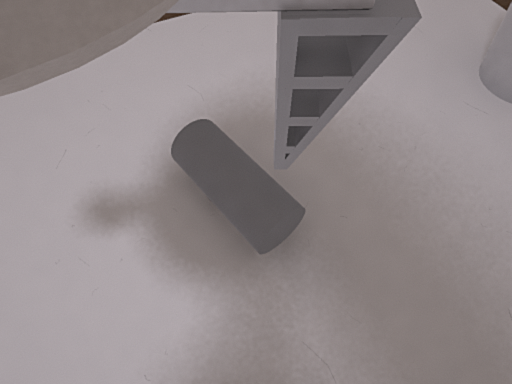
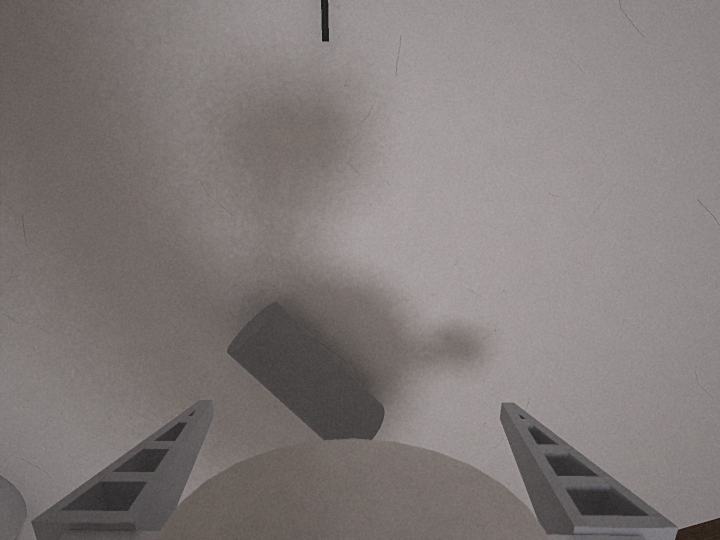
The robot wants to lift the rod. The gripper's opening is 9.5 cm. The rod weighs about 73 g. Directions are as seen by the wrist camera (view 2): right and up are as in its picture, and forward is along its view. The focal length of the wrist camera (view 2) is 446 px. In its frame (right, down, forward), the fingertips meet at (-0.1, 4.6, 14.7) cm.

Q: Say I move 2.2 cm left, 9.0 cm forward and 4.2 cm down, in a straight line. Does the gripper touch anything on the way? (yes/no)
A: no

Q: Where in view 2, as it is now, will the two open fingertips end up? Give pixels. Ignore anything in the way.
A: (228, 434) and (406, 436)
